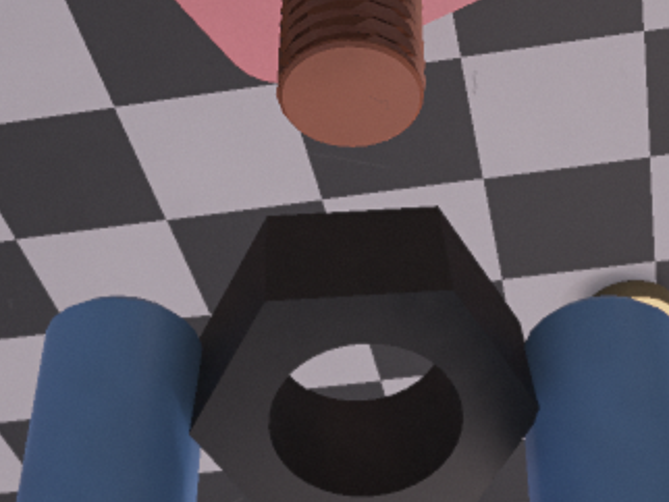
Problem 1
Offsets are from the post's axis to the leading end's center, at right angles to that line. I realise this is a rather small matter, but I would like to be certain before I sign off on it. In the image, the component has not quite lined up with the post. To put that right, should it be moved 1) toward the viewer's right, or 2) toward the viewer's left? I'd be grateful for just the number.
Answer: 2
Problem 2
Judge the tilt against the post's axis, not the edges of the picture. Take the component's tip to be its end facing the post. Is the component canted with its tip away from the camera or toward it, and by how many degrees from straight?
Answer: Tip away from the camera, 18°
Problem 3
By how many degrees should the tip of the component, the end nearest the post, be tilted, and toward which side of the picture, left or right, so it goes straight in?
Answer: 3° to the right
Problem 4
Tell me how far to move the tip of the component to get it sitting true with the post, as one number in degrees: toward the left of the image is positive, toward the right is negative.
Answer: -3°
